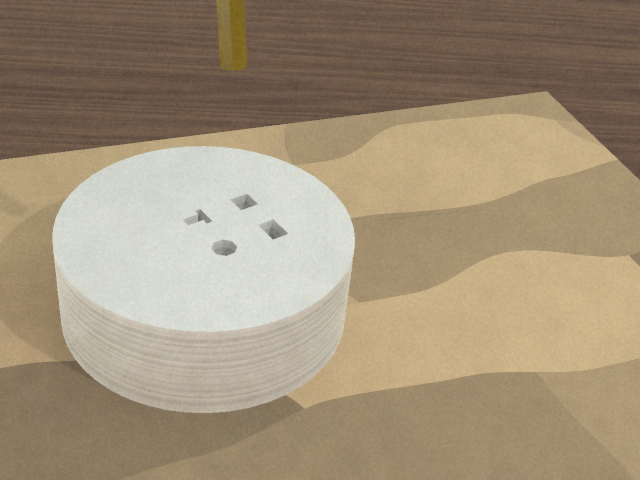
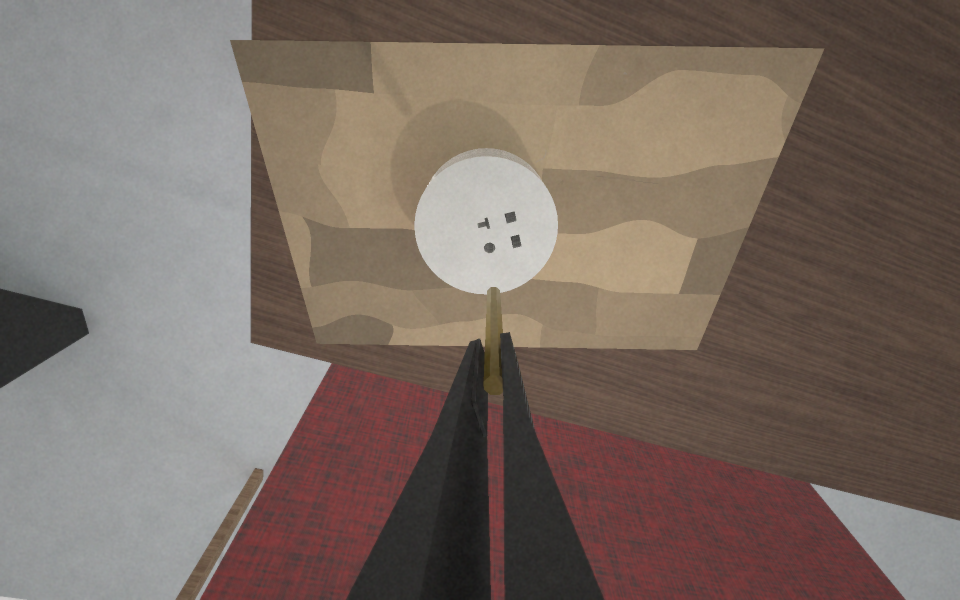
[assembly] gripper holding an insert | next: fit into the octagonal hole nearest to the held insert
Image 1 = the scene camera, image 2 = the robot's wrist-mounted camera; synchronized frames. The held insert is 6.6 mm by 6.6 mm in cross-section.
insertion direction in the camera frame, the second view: [0.01, -0.52, 0.86]
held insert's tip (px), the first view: (233, 66)
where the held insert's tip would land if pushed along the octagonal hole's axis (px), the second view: (491, 247)
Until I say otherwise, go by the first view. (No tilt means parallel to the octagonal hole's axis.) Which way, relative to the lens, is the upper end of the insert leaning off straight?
Away from the lens
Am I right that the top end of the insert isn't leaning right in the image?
Yes
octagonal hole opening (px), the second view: (489, 247)
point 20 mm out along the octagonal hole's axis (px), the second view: (490, 260)
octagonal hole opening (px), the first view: (224, 247)
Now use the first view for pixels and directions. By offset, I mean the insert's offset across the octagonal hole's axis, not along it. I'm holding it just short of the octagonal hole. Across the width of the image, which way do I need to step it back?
To the left.
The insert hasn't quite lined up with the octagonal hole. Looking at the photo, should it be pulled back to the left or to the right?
It should be pulled back to the left.
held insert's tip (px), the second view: (493, 293)
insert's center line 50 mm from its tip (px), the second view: (494, 336)
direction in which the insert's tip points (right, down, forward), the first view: [0.01, 0.88, 0.48]
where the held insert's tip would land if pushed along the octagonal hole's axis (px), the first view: (227, 245)
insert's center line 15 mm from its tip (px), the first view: (230, 10)
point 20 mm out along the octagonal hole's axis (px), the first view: (225, 193)
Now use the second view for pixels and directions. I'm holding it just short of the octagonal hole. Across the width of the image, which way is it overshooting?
To the right.
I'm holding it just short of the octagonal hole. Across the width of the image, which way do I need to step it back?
To the left.
